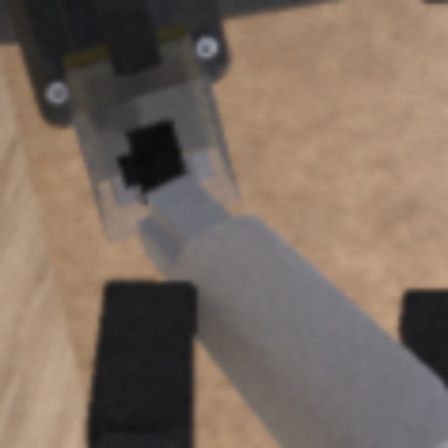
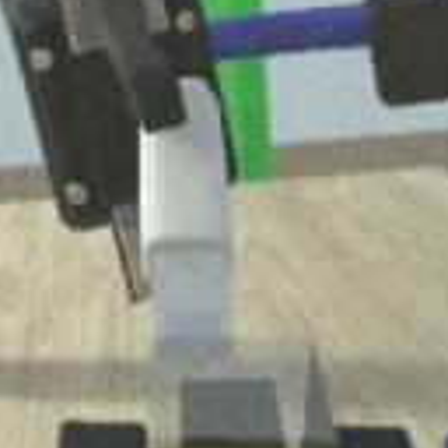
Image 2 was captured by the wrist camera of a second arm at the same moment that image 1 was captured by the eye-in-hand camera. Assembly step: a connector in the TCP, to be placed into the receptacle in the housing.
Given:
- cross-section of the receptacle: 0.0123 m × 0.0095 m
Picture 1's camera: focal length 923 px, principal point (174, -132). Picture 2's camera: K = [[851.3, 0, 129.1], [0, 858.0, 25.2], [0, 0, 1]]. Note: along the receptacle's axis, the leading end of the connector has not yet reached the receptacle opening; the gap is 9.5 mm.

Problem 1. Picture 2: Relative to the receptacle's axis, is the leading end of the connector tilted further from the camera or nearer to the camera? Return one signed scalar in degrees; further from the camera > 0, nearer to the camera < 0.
15.8
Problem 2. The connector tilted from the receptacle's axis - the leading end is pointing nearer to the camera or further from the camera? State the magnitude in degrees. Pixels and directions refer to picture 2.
Further, 15.8°
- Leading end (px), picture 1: (175, 219)
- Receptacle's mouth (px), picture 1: (158, 161)
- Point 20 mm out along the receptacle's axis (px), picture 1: (182, 238)
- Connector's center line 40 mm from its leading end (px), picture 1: (343, 401)
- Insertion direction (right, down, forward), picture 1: [-0.17, -0.18, 0.97]
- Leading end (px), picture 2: (192, 349)
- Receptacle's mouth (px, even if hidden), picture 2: (225, 400)
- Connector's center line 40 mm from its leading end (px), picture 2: (181, 150)
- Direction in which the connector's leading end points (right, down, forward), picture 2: [0.00, 0.61, -0.79]
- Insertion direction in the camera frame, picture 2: [-0.02, 0.37, -0.93]
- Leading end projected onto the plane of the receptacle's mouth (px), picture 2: (196, 400)
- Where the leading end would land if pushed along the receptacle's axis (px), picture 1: (164, 184)
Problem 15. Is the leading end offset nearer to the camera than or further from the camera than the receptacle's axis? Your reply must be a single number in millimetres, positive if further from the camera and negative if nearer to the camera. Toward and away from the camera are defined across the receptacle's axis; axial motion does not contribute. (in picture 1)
4
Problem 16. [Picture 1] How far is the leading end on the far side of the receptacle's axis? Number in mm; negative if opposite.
4
